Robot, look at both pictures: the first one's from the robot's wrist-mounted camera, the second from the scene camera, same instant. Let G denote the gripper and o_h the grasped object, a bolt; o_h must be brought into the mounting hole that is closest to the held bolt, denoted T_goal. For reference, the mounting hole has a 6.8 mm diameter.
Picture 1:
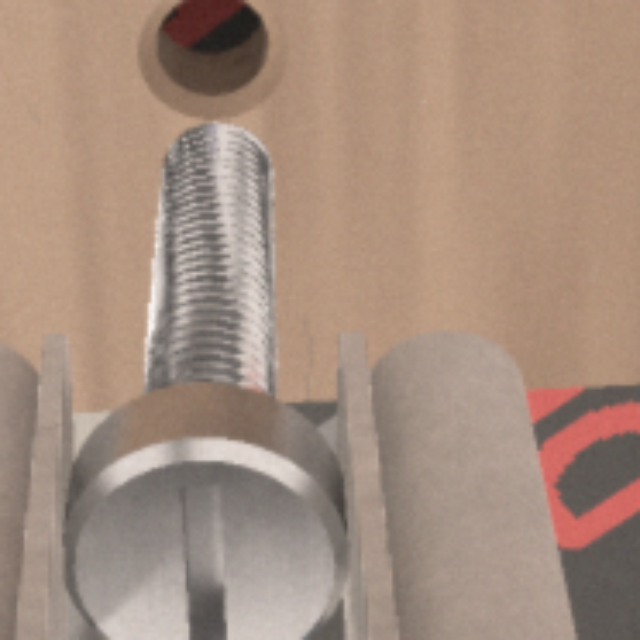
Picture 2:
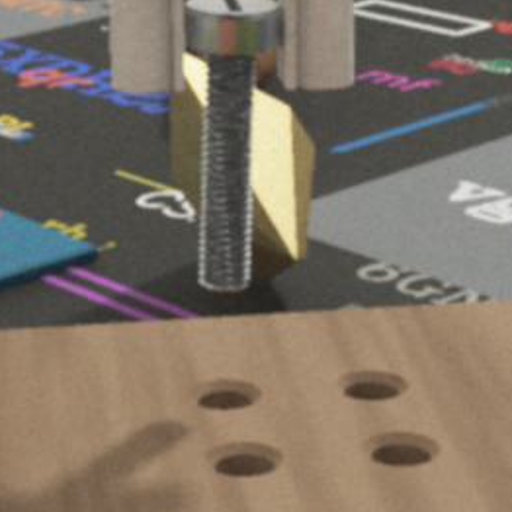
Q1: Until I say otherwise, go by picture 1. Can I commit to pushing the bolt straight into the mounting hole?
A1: Not yet. Swing the bolt's back end 2° to the right, pivoting on its leading end. Then guide it straight in.
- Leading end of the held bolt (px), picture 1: x=217, y=168
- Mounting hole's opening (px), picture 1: x=213, y=52
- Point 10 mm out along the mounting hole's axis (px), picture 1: x=217, y=128
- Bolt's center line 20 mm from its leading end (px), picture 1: x=210, y=379
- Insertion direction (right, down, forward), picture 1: [-0.03, -0.38, 0.93]
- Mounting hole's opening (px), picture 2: x=225, y=394
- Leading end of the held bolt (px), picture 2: x=224, y=283
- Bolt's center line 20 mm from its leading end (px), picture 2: x=228, y=118
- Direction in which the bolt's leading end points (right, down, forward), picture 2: [-0.02, 0.94, 0.35]
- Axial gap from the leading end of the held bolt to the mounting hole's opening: 14.2 mm
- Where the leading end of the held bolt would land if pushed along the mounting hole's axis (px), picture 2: x=226, y=393
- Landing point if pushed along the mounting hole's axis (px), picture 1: x=210, y=56
